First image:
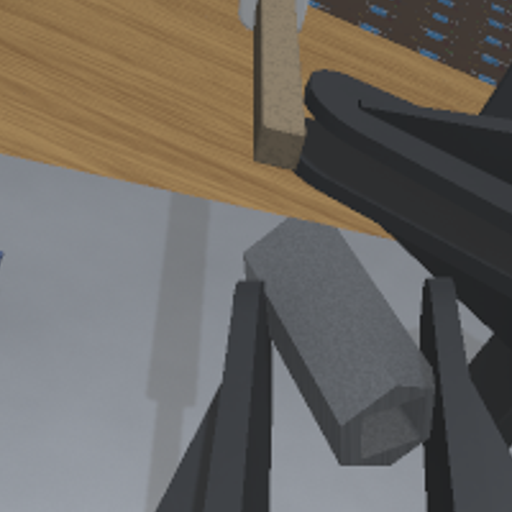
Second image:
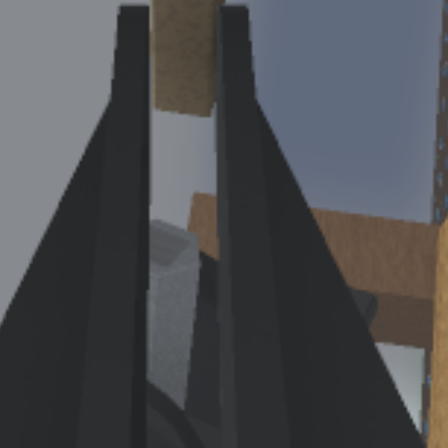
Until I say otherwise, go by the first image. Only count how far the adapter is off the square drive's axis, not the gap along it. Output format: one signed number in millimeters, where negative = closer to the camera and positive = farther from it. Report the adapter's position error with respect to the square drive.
-3.4
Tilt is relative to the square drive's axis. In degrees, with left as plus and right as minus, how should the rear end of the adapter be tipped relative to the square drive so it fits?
+20.4°
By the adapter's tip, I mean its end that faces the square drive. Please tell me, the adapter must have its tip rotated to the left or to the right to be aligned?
To the right.
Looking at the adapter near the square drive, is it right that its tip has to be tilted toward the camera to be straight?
No
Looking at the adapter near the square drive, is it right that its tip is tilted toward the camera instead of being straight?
Yes
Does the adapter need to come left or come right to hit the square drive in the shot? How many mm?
Left, 0.9 mm
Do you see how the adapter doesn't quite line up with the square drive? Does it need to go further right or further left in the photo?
It needs to go further left.
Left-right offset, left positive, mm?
-0.9 mm
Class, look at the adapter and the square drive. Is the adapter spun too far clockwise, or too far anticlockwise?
anticlockwise
